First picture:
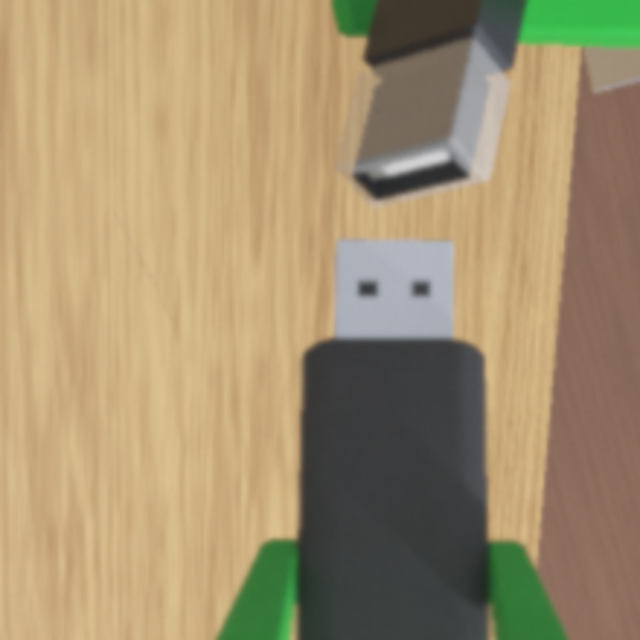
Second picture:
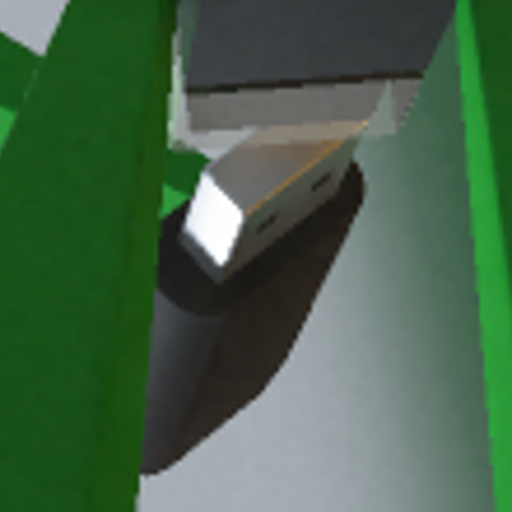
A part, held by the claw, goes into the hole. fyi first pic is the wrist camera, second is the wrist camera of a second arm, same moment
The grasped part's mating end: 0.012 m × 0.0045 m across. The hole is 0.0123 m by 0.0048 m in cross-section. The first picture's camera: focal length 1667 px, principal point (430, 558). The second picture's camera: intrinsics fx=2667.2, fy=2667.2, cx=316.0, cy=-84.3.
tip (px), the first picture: (394, 249)
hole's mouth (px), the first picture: (410, 176)
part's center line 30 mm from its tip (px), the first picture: (393, 524)
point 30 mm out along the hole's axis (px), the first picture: (351, 429)
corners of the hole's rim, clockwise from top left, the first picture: (349, 175), (447, 149), (472, 178), (375, 202)
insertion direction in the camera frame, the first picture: [0.18, -0.90, 0.39]
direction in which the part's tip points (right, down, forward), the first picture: [0.00, -0.95, 0.32]
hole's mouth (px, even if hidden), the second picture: (278, 91)
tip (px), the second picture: (287, 143)
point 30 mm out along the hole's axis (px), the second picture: (243, 205)
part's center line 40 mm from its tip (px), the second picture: (198, 360)
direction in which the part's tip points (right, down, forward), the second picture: [0.19, -0.51, -0.84]
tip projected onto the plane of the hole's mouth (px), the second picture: (298, 111)
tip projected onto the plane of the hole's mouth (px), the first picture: (409, 187)

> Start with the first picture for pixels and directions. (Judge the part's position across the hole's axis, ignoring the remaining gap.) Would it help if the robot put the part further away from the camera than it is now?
No

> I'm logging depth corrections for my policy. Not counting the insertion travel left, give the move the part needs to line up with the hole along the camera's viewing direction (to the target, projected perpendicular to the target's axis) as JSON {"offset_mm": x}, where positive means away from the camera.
{"offset_mm": -2}

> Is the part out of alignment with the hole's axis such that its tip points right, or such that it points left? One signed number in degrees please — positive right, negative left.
-11

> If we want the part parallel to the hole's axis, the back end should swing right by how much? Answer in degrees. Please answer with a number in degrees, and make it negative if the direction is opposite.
-11

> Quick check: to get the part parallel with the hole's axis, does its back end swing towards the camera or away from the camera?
towards

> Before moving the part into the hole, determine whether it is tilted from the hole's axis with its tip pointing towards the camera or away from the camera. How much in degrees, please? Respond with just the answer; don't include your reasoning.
towards, 3°

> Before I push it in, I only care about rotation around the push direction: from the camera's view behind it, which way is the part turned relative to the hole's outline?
Clockwise

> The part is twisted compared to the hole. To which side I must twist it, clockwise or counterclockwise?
Counterclockwise

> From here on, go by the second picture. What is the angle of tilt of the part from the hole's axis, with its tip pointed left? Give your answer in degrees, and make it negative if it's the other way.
-2

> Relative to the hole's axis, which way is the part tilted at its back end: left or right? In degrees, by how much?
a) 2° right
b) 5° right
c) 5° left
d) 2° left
d

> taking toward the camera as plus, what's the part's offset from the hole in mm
+1 mm

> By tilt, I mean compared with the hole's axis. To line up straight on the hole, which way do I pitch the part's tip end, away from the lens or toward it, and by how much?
Toward the lens, 12°
